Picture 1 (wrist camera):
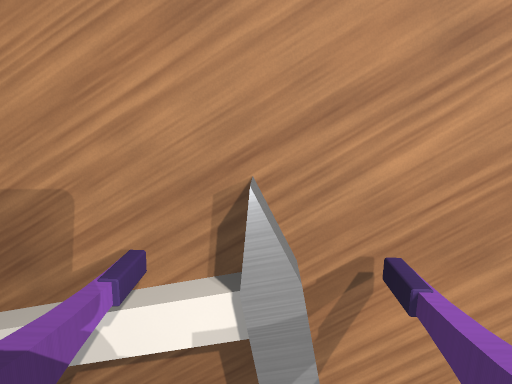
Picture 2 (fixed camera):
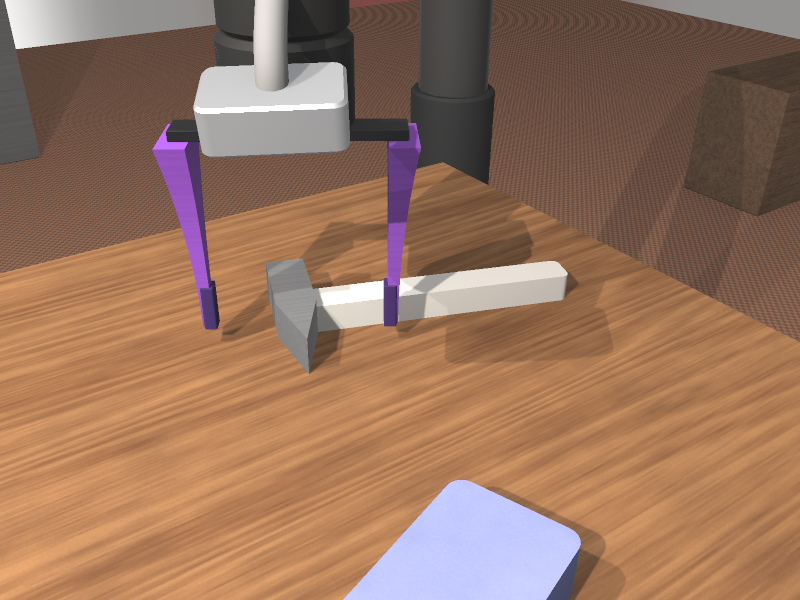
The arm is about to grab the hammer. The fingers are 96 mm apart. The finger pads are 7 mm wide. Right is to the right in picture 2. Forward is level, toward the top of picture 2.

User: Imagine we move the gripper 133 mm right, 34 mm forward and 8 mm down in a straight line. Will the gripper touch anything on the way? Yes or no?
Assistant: Yes
